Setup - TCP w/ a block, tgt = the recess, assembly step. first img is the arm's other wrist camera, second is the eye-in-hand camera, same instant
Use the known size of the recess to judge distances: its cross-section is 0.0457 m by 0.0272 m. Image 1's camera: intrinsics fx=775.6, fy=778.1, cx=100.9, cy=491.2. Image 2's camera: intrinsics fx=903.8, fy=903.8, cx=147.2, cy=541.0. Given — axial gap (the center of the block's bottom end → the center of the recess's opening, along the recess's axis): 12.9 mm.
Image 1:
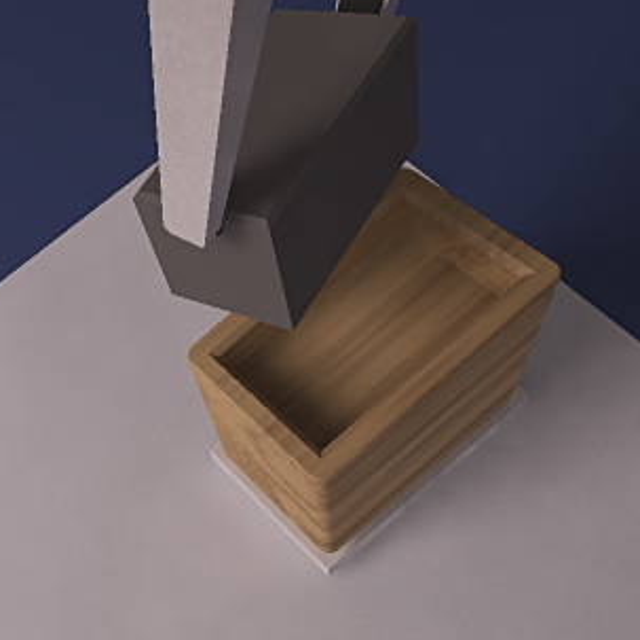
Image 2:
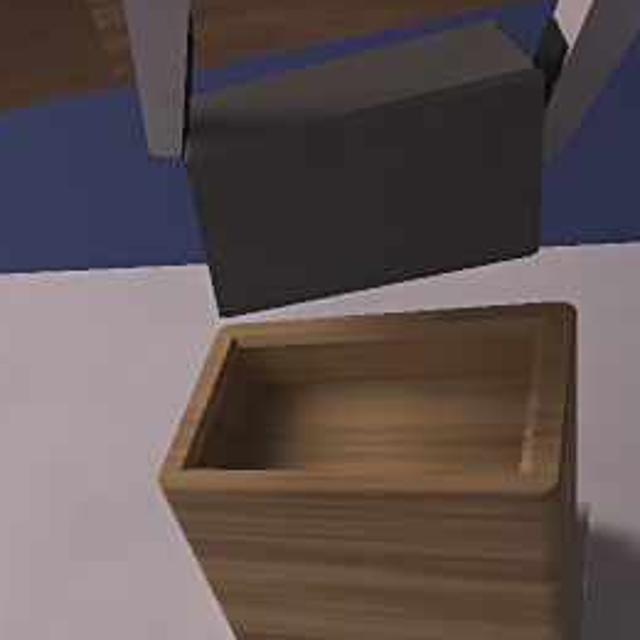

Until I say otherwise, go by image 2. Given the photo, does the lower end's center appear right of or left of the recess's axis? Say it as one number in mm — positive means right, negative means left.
5
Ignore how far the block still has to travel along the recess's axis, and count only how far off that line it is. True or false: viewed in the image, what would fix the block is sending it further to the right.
False
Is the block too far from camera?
Yes
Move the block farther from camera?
No
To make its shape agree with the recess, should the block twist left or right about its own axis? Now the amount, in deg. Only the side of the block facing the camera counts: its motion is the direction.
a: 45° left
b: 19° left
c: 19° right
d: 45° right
b
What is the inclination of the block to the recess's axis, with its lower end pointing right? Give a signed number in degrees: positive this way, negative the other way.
-5
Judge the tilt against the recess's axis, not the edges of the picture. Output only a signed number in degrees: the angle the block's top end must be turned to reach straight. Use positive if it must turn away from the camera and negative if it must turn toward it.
-8
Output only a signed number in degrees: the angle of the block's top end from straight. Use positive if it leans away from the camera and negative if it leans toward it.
8
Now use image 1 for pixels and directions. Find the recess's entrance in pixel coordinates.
[363, 314]
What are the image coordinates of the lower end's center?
[294, 222]
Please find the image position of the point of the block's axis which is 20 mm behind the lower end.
[275, 125]
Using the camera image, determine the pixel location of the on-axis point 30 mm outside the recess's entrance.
[365, 203]
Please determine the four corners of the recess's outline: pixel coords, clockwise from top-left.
[218, 352], [402, 192], [522, 272], [321, 448]
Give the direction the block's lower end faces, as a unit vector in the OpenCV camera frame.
[0.35, 0.46, 0.82]
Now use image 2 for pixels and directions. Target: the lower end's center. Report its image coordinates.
[363, 253]
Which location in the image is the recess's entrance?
[360, 394]
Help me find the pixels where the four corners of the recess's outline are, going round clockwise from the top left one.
[238, 341], [537, 323], [519, 465], [191, 463]
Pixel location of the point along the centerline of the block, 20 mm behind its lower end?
[348, 111]
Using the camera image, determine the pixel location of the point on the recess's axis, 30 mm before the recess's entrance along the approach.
[318, 217]
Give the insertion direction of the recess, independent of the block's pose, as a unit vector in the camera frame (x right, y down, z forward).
[0.34, 0.61, 0.72]
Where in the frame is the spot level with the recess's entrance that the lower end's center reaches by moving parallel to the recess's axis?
[377, 322]
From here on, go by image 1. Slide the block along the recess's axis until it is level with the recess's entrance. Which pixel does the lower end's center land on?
[299, 266]
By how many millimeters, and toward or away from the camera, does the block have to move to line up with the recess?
12 mm toward the camera.
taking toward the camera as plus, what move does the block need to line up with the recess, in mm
+12 mm
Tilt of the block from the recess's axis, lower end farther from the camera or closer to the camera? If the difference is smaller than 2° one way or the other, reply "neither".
Closer
